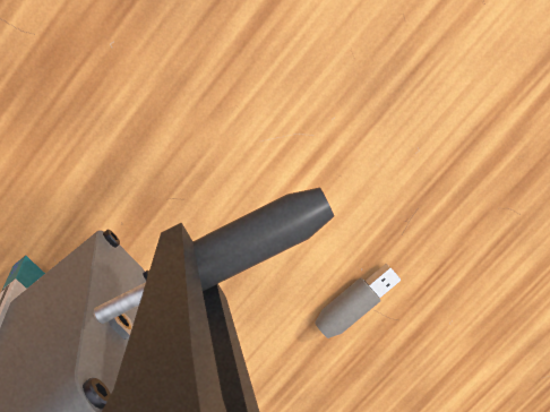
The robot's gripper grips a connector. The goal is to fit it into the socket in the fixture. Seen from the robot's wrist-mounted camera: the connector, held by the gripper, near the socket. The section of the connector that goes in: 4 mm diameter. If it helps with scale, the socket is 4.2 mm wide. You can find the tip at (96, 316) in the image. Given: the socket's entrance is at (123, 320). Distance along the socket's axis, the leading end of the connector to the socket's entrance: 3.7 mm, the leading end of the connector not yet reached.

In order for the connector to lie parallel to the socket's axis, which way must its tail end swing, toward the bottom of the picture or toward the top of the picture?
up
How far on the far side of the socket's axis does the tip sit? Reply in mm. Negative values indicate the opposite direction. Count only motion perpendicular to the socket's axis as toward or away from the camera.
-23.5
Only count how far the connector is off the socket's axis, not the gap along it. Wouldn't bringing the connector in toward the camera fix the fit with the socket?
No
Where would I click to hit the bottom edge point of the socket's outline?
(128, 326)
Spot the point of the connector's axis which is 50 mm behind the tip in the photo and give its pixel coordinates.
(297, 216)
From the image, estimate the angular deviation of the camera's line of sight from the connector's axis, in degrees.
69°
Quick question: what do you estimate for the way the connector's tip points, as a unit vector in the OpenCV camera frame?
[-0.89, 0.44, 0.11]
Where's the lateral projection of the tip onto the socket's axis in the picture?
(134, 311)
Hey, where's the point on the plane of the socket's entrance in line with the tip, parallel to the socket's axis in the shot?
(84, 326)
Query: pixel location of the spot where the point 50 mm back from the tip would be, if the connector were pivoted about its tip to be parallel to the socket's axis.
(272, 176)
